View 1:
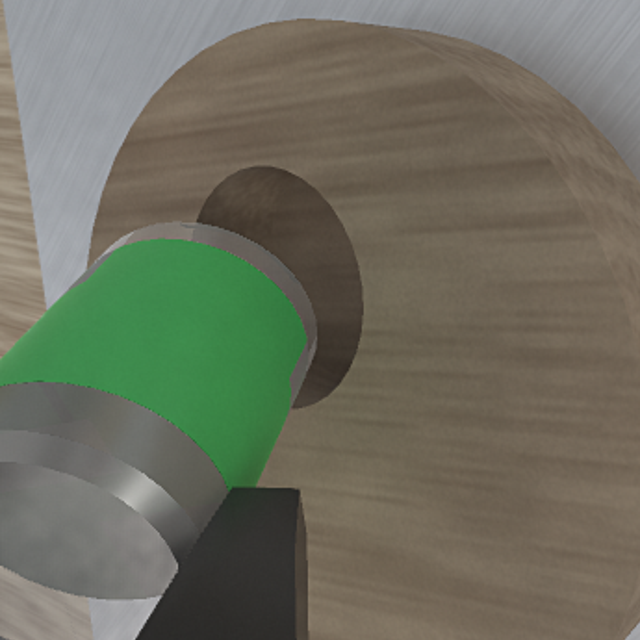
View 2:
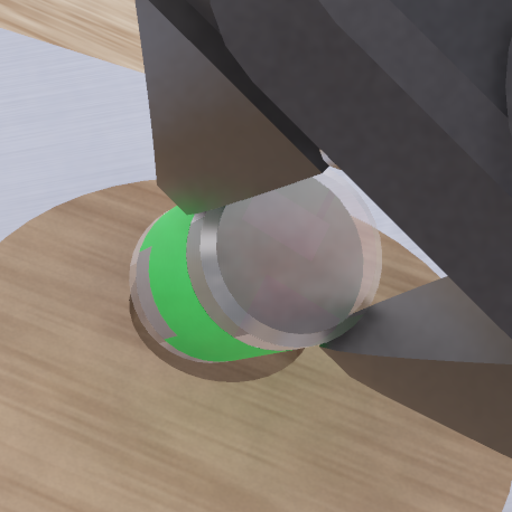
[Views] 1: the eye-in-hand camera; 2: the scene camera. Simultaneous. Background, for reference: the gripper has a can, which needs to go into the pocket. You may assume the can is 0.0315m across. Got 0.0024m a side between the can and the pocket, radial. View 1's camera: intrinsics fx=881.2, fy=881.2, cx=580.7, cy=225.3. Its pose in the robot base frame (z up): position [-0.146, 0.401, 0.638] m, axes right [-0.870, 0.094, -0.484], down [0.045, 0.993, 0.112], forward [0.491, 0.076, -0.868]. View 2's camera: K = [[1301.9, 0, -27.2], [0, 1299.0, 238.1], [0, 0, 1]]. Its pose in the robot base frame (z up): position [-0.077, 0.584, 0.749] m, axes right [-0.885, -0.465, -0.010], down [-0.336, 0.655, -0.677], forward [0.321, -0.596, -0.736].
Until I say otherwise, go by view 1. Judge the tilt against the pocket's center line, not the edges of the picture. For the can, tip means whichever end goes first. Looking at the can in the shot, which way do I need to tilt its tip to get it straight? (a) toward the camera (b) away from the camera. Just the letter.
a

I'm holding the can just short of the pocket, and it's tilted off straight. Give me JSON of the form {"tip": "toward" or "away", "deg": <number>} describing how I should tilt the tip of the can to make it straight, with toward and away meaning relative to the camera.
{"tip": "toward", "deg": 23}

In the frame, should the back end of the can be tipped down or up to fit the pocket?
up

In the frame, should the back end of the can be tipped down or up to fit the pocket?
up

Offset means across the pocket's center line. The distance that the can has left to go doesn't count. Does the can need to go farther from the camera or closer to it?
Closer to the camera, by 4 mm.

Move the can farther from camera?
No
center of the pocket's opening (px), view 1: [270, 288]
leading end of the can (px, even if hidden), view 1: [209, 313]
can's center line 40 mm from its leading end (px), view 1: [62, 532]
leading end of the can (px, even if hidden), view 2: [204, 283]
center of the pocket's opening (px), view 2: [220, 308]
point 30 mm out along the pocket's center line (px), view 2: [241, 204]
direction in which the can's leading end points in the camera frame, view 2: [-0.17, 0.16, 0.97]
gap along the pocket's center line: 8 mm
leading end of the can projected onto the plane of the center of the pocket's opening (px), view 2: [199, 309]
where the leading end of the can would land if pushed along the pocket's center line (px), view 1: [254, 302]
